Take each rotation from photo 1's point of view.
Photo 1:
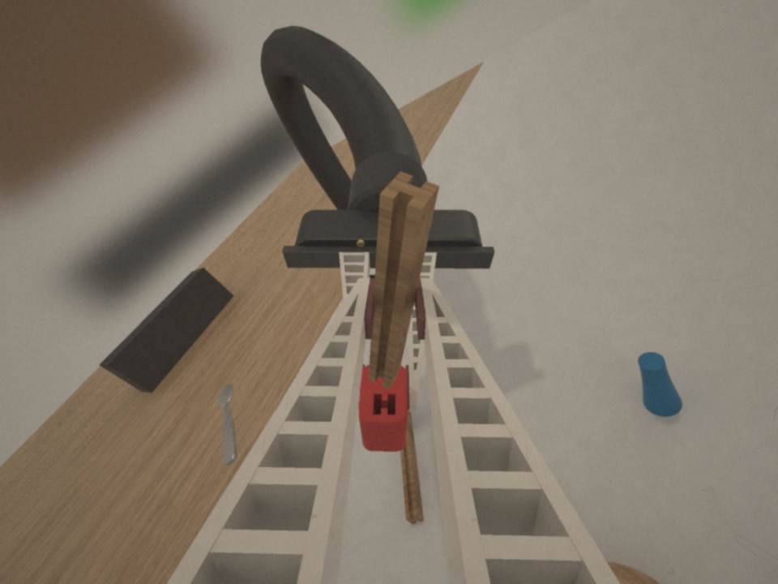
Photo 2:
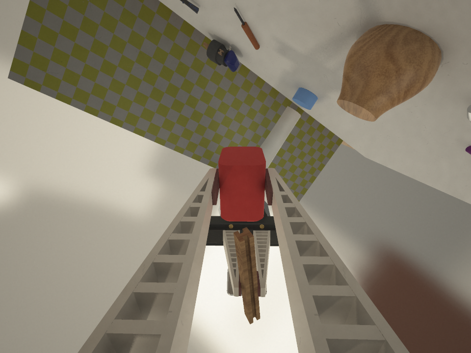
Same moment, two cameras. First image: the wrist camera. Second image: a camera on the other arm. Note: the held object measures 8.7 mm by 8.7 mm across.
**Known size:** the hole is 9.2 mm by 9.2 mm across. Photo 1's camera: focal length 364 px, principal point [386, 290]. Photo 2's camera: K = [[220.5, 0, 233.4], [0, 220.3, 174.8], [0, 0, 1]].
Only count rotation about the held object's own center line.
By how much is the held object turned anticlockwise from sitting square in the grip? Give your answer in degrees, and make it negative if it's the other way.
-27
